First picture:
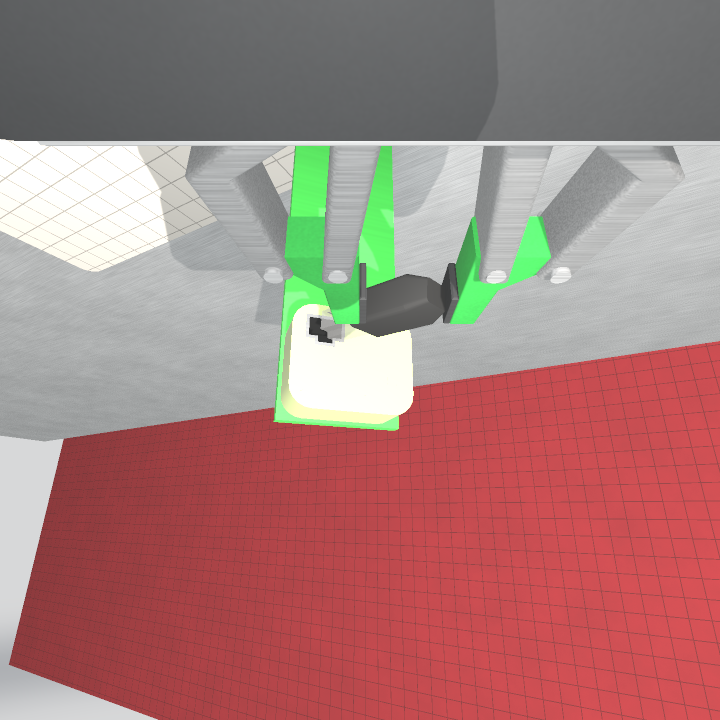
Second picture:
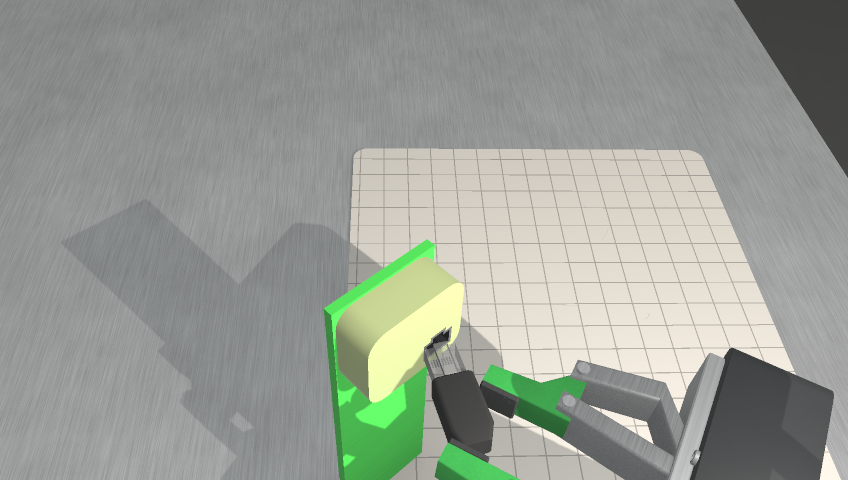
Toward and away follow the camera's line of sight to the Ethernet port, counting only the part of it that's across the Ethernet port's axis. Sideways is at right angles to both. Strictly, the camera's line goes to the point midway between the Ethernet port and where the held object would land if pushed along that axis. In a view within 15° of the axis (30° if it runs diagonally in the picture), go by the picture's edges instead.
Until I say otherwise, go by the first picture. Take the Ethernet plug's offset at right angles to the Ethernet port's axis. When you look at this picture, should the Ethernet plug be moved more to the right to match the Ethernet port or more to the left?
left
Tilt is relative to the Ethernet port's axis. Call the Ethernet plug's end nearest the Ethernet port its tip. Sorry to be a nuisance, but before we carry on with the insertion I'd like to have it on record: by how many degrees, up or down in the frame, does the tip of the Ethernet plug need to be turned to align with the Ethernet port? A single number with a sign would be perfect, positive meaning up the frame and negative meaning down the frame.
-5°
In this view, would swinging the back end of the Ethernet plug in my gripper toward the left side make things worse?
No
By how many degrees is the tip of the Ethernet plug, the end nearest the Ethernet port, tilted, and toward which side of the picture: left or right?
28° to the left
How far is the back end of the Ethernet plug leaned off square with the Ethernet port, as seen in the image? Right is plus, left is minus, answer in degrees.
28°
